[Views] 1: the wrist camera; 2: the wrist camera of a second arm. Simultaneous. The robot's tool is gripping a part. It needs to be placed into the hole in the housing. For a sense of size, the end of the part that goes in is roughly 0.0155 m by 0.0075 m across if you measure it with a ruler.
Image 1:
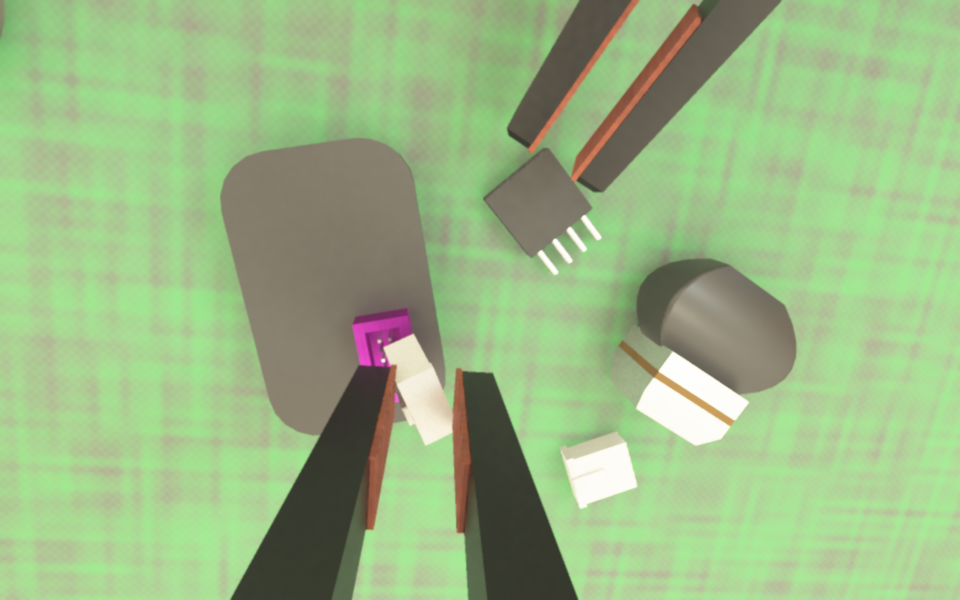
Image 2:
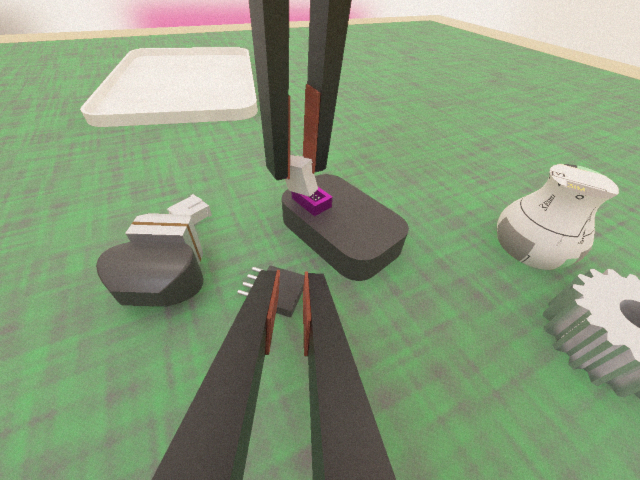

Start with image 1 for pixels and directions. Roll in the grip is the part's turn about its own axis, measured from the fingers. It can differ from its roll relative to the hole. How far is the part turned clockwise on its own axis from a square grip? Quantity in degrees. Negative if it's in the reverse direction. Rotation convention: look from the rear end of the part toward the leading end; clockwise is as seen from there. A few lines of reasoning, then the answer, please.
Across its leading end, its midline runs from x=395, y=373 to x=424, y=359
Square in the fingers, that would run from x=394, y=367 to x=425, y=365
So it's rolled about 24° counterclockwise
=> -24
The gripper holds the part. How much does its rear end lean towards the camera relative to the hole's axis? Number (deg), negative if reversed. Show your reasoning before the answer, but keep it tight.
Leading end at x=410, y=366
10 mm back along its center line: x=419, y=387
If it were straight, that would be at x=410, y=382
The difference has a component of 5.1 px away from the camera
At about 4.25 px/mm, that's 5.1 / 4.25 = 1.2 mm
Its rear end leans asin(1.2 / 10) = 7° that way, so its leading end points towards the camera
=> -7
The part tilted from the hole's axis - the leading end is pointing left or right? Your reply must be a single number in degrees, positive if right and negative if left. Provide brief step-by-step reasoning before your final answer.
Leading end at x=410, y=366
10 mm back along its center line: x=419, y=387
If it were straight, that would be at x=410, y=382
The difference has a component of 10.3 px right
At about 4.54 px/mm, that's 10.3 / 4.54 = 2.3 mm
Its rear end leans asin(2.3 / 10) = 13° that way, so its leading end points left
=> -13
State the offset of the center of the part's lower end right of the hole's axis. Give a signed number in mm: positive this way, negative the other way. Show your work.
Leading end at x=410, y=366, hole at x=388, y=361
Gap along the axis ≈ 3.6 mm
Pushed straight in, it lands at x=410, y=361
Its miss has a component of 22.2 px right
Scale that way ≈ 4.15 px/mm
Offset = 22.2 / 4.15 = 5.3 mm
=> 5.3
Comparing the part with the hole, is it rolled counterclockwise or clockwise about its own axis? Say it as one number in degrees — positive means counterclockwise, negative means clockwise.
12
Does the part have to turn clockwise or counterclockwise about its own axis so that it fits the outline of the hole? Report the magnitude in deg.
12° clockwise
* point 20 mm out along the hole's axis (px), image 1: x=383, y=393
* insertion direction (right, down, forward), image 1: [-0.11, -0.23, 0.97]
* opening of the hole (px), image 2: x=311, y=192
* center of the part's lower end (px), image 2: x=303, y=189
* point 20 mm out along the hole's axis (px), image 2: x=312, y=161
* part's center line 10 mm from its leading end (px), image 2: x=298, y=174
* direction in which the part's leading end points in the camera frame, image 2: [0.22, 0.69, 0.69]
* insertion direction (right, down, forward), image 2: [-0.04, 0.71, 0.71]
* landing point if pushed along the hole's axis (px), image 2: x=303, y=195
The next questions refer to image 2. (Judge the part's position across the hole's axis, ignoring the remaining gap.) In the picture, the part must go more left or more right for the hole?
More right
